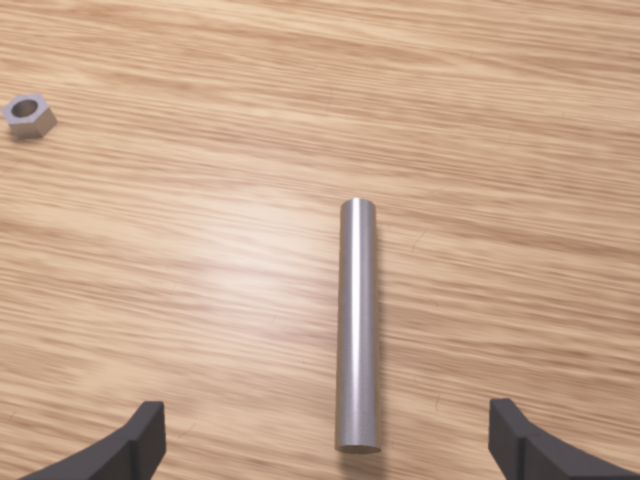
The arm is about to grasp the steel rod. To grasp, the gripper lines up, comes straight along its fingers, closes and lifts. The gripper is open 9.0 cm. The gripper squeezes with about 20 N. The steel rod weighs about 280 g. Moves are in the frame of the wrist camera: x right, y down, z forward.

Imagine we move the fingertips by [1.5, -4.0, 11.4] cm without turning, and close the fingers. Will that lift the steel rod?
Yes

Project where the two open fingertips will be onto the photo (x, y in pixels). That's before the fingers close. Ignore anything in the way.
[262, 264] and [442, 263]

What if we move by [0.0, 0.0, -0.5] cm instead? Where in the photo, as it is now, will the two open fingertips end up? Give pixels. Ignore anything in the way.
[160, 433] and [494, 430]

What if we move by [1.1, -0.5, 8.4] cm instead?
[248, 347] and [451, 345]

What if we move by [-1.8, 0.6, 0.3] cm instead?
[106, 442] and [421, 440]

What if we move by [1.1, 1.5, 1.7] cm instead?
[218, 455] and [506, 453]
